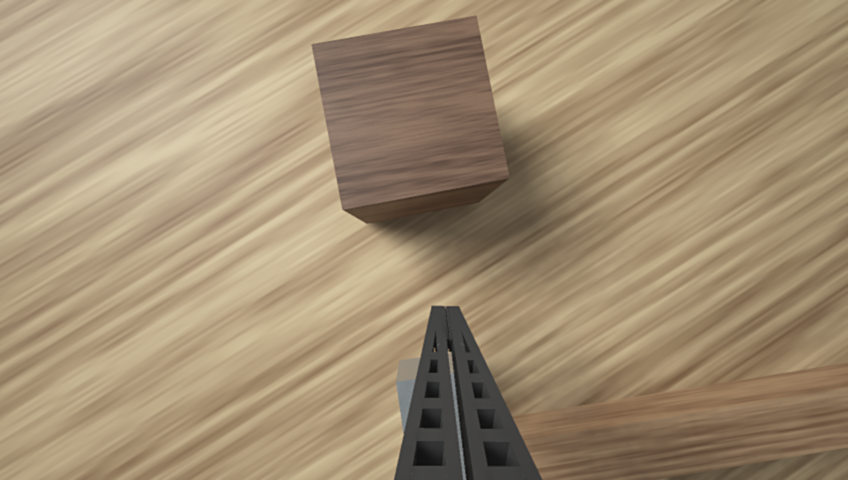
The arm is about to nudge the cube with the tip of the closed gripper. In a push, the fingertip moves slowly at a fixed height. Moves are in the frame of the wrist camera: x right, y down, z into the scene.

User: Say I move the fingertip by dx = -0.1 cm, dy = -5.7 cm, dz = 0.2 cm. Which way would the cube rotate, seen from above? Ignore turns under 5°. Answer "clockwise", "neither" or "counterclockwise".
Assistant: counterclockwise
